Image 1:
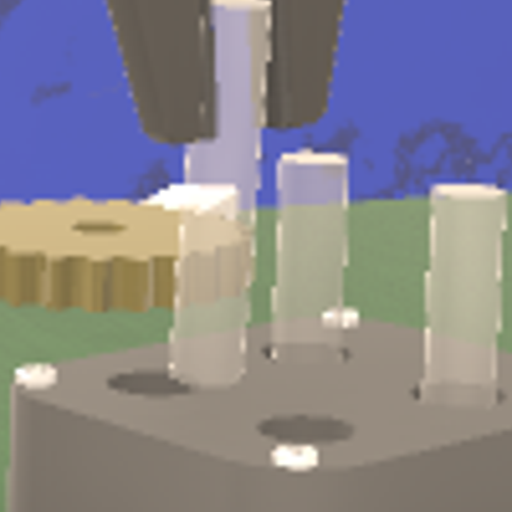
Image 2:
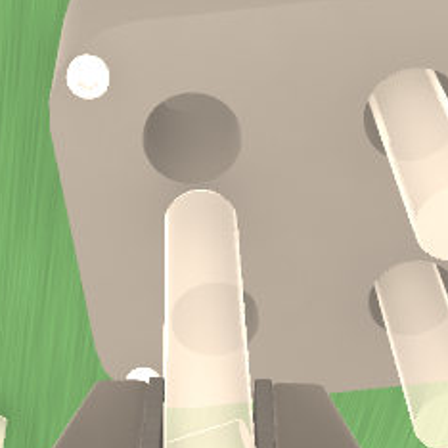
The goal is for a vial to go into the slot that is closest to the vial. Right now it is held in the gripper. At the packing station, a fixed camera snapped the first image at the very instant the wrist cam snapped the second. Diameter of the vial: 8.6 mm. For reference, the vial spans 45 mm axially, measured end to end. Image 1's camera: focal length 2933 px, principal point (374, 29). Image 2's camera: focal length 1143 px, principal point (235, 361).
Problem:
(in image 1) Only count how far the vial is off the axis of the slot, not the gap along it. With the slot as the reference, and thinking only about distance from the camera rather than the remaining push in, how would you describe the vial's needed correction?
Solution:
Further from the camera
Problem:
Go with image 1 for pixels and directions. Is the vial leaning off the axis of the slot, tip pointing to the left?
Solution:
yes
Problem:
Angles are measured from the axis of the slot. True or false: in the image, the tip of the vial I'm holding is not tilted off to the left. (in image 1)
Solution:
False
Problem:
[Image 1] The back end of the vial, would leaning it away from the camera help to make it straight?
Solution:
Yes
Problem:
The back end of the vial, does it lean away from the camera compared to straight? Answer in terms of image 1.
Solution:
No
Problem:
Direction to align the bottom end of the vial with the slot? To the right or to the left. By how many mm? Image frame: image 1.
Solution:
6.1 mm left
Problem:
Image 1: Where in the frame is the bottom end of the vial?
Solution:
(205, 377)
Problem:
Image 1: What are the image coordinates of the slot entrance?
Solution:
(154, 383)
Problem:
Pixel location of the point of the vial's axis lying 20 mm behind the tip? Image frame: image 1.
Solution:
(218, 213)
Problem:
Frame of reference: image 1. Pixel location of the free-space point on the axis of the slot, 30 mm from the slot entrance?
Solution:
(163, 137)
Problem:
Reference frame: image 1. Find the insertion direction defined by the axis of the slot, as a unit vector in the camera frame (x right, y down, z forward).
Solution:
[-0.04, 0.99, 0.13]
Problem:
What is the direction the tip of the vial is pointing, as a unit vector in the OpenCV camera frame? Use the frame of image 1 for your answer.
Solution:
[-0.08, 0.98, 0.19]
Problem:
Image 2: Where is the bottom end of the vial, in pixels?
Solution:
(200, 217)
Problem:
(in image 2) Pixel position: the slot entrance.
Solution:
(192, 139)
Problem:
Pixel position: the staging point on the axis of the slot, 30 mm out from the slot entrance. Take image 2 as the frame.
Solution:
(199, 278)
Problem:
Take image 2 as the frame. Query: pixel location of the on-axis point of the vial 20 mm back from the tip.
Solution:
(204, 322)
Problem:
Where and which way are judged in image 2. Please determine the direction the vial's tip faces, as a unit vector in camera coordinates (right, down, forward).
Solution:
[-0.04, -0.66, 0.75]
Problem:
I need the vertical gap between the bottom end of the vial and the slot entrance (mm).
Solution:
2.6
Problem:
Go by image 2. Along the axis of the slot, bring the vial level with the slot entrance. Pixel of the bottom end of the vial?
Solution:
(200, 206)
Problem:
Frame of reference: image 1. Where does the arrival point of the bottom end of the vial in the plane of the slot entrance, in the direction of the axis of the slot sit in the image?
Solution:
(205, 398)
